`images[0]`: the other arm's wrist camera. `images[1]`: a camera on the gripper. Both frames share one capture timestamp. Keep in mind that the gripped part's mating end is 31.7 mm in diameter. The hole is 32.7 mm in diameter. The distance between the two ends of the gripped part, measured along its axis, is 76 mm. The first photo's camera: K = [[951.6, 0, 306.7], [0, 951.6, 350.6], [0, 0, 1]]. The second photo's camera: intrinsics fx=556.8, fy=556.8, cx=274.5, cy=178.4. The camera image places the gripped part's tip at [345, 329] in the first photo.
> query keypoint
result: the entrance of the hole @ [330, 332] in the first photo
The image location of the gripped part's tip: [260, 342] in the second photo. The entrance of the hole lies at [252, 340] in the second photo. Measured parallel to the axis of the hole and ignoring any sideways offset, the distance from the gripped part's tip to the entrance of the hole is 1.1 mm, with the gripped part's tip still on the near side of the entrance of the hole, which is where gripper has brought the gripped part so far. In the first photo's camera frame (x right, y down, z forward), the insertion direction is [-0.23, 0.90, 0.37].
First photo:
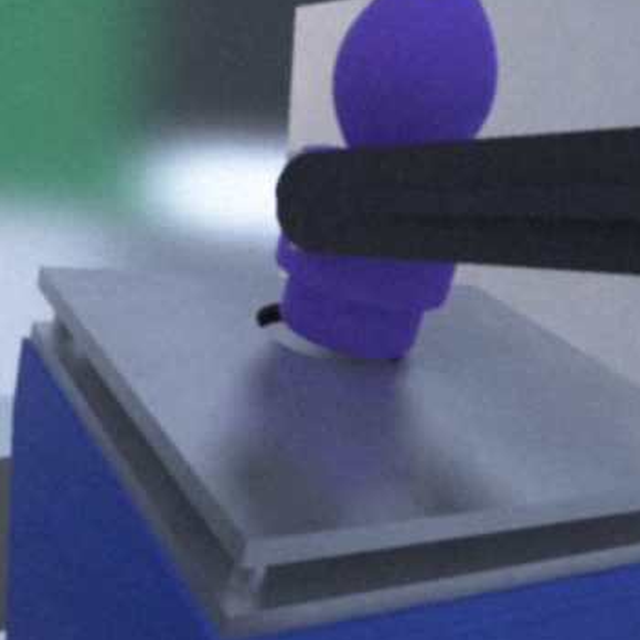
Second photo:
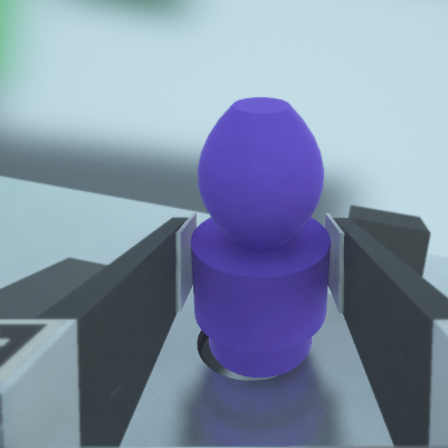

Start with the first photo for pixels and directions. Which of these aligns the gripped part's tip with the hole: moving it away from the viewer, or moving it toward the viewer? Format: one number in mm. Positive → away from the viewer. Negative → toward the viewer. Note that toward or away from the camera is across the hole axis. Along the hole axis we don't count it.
-1.3
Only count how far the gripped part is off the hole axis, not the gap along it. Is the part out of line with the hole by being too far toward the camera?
No
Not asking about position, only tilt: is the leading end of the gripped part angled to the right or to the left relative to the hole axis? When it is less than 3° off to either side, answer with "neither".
neither
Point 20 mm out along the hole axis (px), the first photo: [352, 250]
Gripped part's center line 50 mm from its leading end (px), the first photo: [405, 112]
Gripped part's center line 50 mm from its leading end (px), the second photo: [260, 197]
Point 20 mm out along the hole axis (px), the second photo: [252, 287]
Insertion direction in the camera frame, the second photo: [-0.01, 0.91, 0.40]
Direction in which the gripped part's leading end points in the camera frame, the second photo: [-0.01, 0.91, 0.40]
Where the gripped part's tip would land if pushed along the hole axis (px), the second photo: [260, 345]
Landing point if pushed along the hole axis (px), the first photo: [344, 334]
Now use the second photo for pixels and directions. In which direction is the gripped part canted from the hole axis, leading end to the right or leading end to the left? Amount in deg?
0°
